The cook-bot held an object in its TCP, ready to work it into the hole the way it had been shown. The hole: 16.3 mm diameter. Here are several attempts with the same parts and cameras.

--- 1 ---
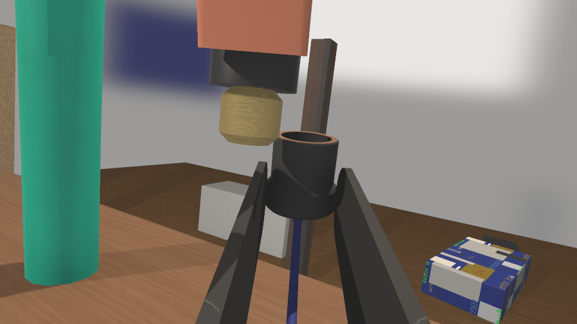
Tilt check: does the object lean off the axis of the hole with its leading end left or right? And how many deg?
Left, 1°
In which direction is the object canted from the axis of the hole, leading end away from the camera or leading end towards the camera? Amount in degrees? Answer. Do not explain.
Towards, 7°
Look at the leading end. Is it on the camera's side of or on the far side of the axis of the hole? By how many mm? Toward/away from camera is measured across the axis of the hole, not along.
Camera's side, 19.8 mm
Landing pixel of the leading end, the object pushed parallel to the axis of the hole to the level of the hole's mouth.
(248, 145)

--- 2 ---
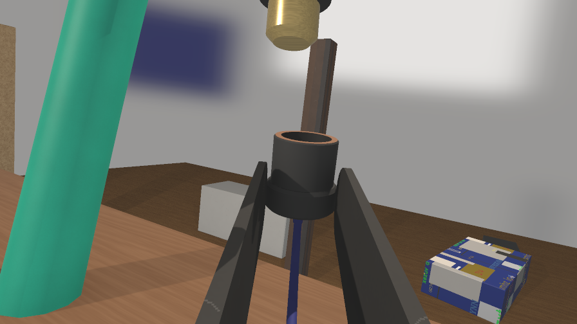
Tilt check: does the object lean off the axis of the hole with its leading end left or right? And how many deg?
Right, 1°
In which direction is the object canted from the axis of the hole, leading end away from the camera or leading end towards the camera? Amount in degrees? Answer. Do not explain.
Towards, 18°
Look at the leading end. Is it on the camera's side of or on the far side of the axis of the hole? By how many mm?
Far side, 0.5 mm
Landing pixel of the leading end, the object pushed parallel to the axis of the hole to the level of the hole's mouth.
(283, 134)

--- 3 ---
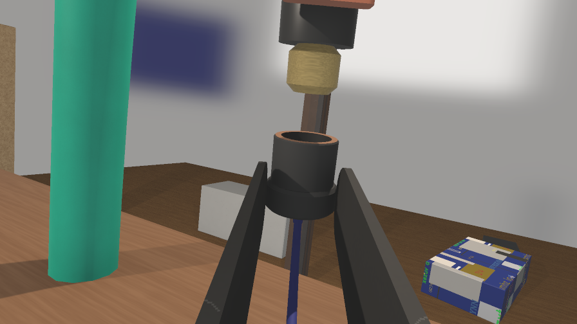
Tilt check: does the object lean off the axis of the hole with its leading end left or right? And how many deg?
0°
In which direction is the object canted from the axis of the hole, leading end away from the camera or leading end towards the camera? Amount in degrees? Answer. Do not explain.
0°
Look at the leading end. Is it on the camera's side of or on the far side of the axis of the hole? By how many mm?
0.0 mm
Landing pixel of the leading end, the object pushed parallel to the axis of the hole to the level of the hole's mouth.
(306, 136)

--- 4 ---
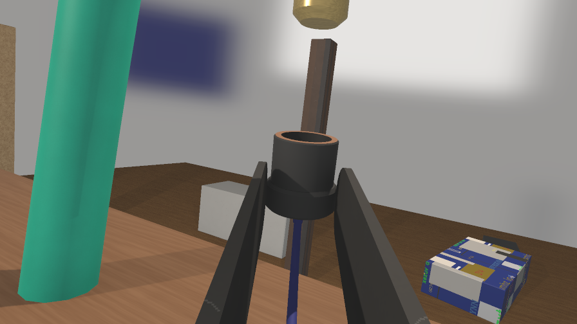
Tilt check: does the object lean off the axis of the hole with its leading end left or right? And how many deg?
0°
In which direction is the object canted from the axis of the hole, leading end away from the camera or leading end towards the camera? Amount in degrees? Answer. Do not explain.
Towards, 9°
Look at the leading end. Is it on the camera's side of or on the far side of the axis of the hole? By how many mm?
Camera's side, 2.5 mm
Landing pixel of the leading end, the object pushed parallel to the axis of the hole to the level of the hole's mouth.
(307, 138)

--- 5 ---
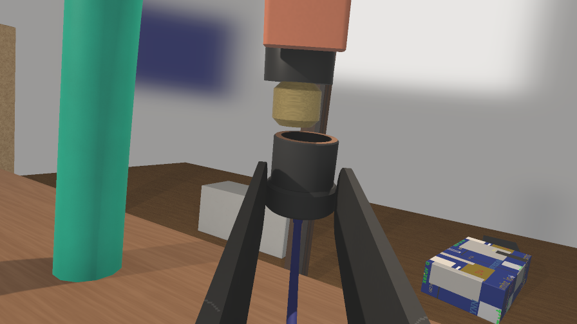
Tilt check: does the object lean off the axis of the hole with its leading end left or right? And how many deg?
Right, 1°
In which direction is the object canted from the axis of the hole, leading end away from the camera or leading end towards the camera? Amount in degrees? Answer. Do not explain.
Towards, 3°
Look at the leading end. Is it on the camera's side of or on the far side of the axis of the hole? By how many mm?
Far side, 5.1 mm
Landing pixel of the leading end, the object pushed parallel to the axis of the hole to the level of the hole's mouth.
(294, 132)
